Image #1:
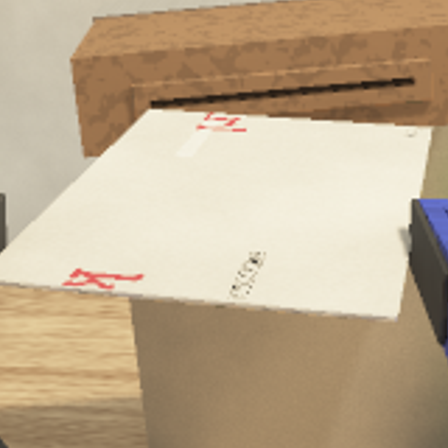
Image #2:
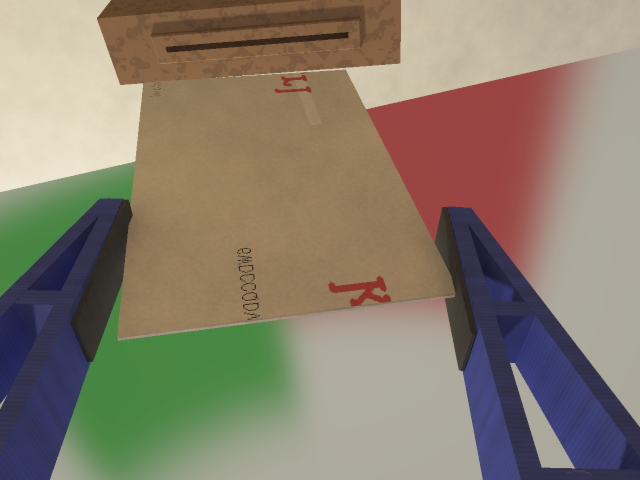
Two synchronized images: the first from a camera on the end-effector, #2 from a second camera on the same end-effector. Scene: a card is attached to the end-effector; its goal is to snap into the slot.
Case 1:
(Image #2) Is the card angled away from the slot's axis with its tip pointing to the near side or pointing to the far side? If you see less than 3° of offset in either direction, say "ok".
Far side
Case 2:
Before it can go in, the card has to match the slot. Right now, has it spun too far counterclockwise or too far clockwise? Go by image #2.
clockwise
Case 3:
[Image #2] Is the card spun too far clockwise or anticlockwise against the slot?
clockwise
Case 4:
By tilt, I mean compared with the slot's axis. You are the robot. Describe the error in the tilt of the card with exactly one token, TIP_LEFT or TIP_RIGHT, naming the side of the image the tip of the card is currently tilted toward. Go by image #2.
TIP_LEFT
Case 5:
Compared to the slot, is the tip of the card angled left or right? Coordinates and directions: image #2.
Left.
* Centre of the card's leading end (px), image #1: (288, 120)
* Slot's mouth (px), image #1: (282, 93)
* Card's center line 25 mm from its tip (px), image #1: (265, 158)
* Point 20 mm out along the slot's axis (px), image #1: (286, 116)
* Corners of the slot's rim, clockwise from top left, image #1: (152, 100), (412, 77), (412, 85), (153, 109)
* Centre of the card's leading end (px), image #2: (247, 77)
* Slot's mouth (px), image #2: (256, 42)
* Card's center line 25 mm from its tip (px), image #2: (256, 123)
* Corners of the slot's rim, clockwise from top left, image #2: (167, 46), (346, 32), (346, 38), (168, 52)
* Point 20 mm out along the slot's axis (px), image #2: (249, 73)
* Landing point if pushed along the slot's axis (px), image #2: (255, 42)
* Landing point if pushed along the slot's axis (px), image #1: (283, 93)
